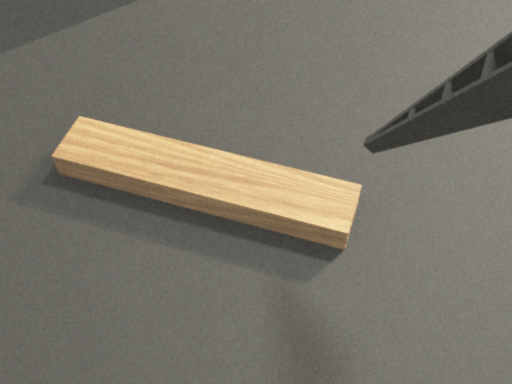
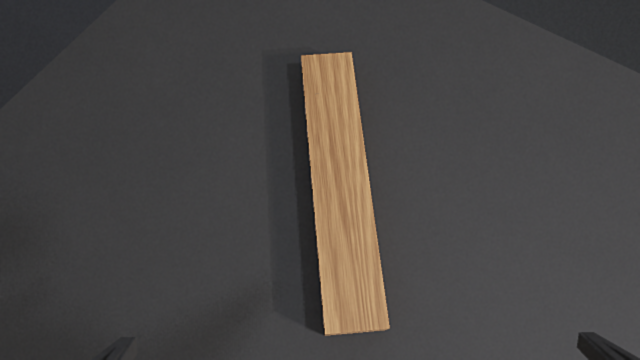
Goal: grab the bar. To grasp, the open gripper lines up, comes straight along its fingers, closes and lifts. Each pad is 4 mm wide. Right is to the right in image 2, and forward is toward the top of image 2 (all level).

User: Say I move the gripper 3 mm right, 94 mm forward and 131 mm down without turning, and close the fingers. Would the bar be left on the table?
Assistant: No.

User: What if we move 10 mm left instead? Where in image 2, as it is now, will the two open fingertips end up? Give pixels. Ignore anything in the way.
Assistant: [94, 344] and [535, 339]

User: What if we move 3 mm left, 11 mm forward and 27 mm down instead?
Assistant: [167, 310] and [512, 306]

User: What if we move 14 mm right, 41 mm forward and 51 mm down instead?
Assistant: [241, 234] and [517, 231]

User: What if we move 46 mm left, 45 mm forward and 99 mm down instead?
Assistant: [132, 251] and [350, 249]

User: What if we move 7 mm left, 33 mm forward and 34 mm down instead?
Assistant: [168, 243] and [480, 240]

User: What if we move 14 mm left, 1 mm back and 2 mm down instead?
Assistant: [82, 347] and [516, 342]
